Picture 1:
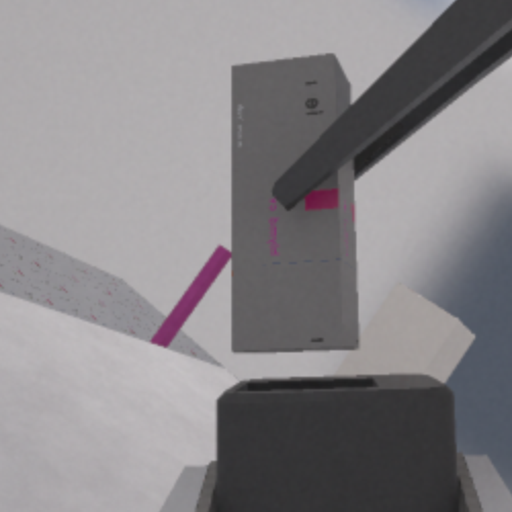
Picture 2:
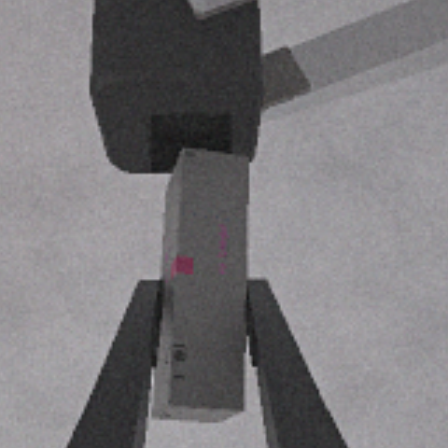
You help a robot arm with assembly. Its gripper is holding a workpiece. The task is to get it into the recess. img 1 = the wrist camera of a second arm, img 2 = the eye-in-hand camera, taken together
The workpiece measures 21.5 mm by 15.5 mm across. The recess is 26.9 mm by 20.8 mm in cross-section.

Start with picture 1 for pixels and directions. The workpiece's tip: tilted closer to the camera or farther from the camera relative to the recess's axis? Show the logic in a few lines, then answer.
Tip at [298, 351]
50 mm back along its center line: [293, 108]
If it were straight, that would be at [294, 103]
The difference has a component of 4.7 px farther from the camera
At about 1.57 px/mm, that's 4.7 / 1.57 = 3.0 mm
Its tail end leans asin(3.0 / 50) = 3° that way, so its tip points closer to the camera
Answer: closer
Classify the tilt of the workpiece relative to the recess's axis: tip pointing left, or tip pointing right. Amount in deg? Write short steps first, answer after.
Tip at [298, 351]
50 mm back along its center line: [293, 108]
If it were straight, that would be at [294, 103]
The difference has a component of 0.4 px left
At about 4.87 px/mm, that's 0.4 / 4.87 = 0.1 mm
Its tail end leans asin(0.1 / 50) = 0° that way
Answer: 0°
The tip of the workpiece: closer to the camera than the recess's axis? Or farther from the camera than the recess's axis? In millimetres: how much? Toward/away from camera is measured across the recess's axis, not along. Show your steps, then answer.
Picture 1: tip at [298, 351], recess at [308, 384]
Picture 2: tip at [205, 172], recess at [190, 143]
Let g be the gap along the axis, d the offset away from picture 1's camera, and s the offset to the right in picture 1
s ≈ -2.0 mm
In picture 1 it looks 6.5 mm out along the axis: 1.0 g + 0.09 d = 6.5
In picture 2 it looks 3.5 mm across the axis (right is positive): -1.0 d - 0.06 s = 3.5
Solving: g = 6.8 mm, d = -3.4 mm
Answer: closer, 3.4 mm
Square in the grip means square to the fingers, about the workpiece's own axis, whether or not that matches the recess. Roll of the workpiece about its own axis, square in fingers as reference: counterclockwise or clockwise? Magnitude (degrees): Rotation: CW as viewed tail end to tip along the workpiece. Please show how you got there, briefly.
Across its tip, its midline runs from [246, 353] to [352, 349]
Square in the fingers, that would run from [243, 353] to [353, 349]
So it's rolled about 13° clockwise
Answer: clockwise, 13°
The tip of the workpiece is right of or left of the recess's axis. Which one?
left
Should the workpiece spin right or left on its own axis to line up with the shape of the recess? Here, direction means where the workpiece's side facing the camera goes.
right
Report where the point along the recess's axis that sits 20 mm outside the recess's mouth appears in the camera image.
[307, 284]
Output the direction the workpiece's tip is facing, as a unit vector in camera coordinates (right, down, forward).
[0.03, 0.98, -0.17]
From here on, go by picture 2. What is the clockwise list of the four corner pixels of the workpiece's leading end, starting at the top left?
[183, 146], [249, 155], [225, 194], [166, 186]
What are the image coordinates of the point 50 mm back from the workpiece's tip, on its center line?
[196, 379]
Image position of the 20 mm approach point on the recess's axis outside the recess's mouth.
[192, 219]
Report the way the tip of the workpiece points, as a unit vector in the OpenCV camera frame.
[0.04, -0.94, 0.35]
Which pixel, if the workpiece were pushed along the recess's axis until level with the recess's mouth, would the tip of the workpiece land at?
[205, 147]
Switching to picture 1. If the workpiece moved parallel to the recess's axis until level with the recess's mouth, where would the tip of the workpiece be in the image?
[298, 386]
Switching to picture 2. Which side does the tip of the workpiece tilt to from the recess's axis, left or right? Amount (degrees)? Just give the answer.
right, 3°
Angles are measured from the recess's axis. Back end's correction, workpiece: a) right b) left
a
